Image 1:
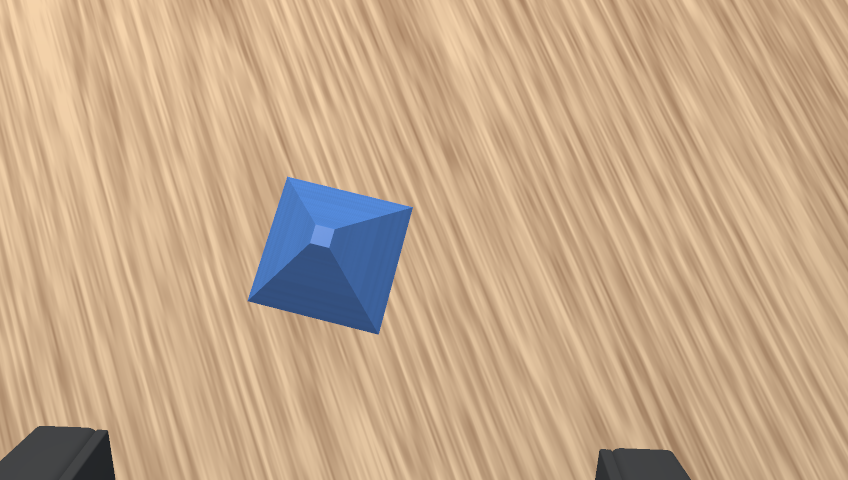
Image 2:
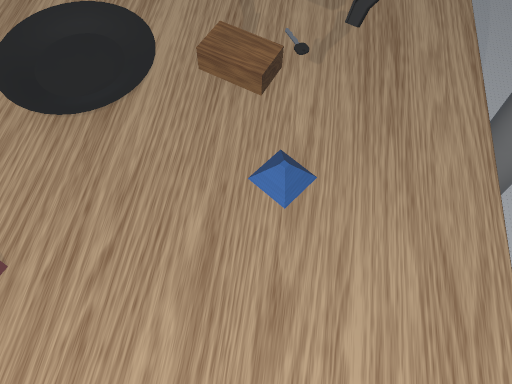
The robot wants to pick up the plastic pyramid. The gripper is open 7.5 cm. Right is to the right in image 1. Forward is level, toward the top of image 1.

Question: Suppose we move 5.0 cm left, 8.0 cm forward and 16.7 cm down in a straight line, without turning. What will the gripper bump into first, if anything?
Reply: The plastic pyramid
